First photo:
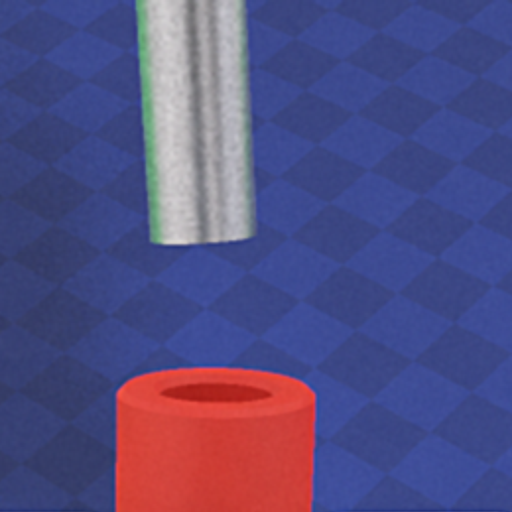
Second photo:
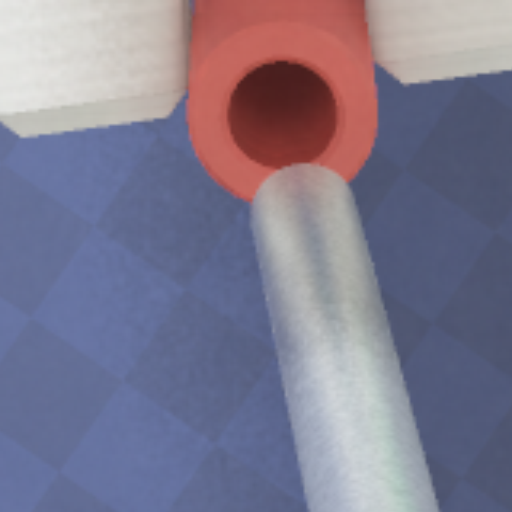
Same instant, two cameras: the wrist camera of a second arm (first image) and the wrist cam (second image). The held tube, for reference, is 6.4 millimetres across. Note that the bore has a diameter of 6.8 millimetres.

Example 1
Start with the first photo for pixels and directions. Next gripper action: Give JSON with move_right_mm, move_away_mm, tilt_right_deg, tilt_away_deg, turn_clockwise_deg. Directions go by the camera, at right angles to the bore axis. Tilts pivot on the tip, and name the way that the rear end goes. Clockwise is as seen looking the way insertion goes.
{"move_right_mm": 0.9, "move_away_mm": -3.3, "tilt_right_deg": 4, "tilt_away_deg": -3, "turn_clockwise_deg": 0}

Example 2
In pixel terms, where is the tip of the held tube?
[203, 237]

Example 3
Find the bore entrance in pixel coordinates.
[216, 388]

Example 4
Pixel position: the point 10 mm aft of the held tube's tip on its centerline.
[194, 64]

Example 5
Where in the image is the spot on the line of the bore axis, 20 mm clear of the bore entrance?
[223, 39]

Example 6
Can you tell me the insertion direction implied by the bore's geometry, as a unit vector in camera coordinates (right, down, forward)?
[0.00, 0.95, 0.30]

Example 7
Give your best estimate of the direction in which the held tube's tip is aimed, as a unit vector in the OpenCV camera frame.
[0.07, 0.97, 0.25]

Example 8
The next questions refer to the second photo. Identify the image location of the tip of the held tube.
[303, 214]

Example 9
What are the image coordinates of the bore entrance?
[282, 118]

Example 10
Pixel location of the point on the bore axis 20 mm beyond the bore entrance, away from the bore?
[285, 228]

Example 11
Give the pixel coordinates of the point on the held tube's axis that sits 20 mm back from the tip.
[336, 354]

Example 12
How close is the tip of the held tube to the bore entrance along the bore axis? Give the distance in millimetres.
8.4 mm

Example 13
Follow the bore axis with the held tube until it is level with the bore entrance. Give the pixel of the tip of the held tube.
[301, 169]

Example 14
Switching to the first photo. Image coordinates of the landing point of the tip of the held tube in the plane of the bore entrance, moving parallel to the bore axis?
[200, 375]

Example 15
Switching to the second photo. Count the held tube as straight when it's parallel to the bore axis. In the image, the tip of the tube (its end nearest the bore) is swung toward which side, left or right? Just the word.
left

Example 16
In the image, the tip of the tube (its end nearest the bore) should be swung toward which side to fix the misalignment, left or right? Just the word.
right

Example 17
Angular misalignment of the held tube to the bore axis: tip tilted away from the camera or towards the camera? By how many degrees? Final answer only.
3° towards

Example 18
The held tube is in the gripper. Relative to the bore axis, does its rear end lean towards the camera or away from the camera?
away
